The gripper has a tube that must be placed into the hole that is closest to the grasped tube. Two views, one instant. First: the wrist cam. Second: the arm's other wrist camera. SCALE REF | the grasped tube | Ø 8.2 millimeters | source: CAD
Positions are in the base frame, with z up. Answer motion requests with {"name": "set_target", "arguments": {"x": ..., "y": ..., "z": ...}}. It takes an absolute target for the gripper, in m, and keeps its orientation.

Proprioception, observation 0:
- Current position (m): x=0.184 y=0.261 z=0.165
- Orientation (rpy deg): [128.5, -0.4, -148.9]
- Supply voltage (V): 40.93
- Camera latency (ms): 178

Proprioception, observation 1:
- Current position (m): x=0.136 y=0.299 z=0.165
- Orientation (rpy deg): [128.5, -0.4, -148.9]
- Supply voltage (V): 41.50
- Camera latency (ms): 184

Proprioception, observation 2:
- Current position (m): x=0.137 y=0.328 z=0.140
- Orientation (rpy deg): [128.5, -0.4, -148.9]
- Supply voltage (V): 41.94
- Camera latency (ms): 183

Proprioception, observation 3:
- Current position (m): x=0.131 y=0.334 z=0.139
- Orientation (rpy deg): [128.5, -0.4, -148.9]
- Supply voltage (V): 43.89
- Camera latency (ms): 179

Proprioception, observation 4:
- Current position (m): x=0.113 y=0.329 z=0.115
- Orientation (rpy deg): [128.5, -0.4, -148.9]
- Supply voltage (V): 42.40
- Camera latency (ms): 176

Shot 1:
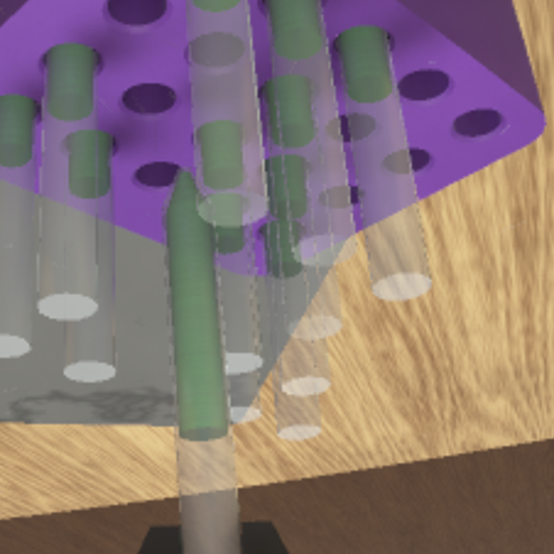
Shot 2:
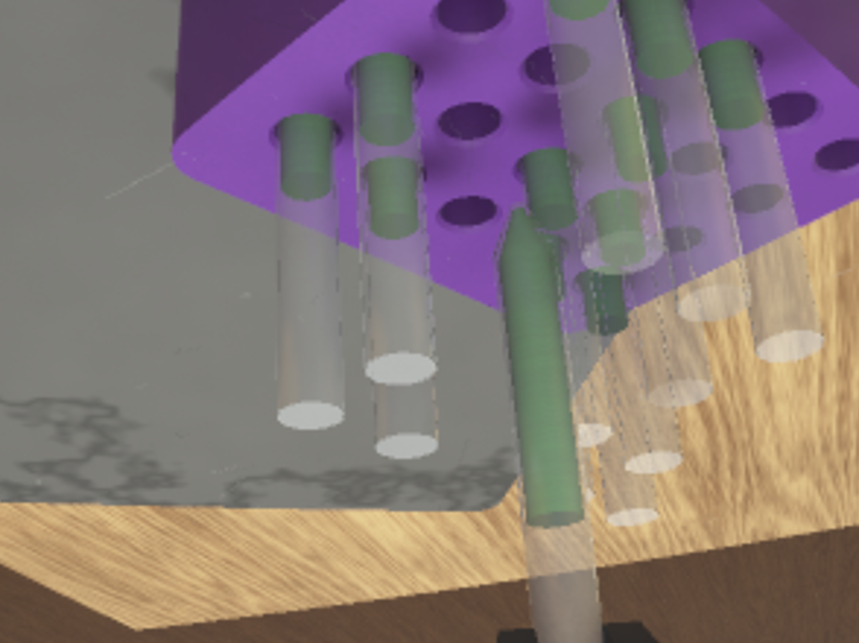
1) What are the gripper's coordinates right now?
x=0.113 y=0.329 z=0.115
